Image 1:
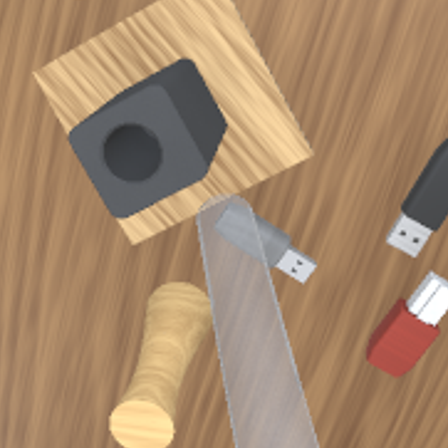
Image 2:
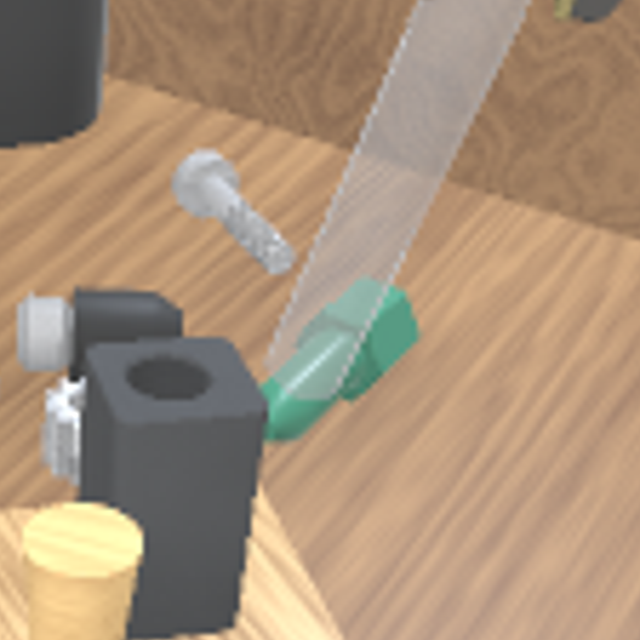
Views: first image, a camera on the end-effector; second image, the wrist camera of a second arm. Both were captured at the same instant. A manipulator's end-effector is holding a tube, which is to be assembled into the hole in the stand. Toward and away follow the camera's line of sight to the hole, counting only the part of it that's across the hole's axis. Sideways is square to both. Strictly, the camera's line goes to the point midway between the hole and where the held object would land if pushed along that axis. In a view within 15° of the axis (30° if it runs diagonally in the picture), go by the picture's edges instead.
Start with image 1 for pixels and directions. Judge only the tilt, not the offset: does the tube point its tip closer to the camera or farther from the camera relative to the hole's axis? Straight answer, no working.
Closer
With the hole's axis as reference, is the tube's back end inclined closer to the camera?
No
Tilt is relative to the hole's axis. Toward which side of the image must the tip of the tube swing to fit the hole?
Right
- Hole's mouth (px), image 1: (131, 154)
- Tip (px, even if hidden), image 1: (224, 216)
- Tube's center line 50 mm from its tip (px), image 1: (254, 351)
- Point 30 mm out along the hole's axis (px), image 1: (104, 186)
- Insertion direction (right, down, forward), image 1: [0.02, -0.24, 0.97]
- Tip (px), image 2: (302, 372)
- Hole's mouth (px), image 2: (168, 376)
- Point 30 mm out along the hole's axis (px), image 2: (182, 236)
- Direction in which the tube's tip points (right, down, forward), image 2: [-0.23, 0.55, 0.80]
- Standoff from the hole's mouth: 13.7 mm
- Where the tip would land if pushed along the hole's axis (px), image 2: (292, 434)
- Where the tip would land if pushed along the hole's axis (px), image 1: (229, 199)
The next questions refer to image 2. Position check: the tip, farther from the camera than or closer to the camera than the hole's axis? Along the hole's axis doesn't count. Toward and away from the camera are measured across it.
Closer
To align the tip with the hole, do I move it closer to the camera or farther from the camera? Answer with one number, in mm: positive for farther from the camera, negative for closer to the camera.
14.9
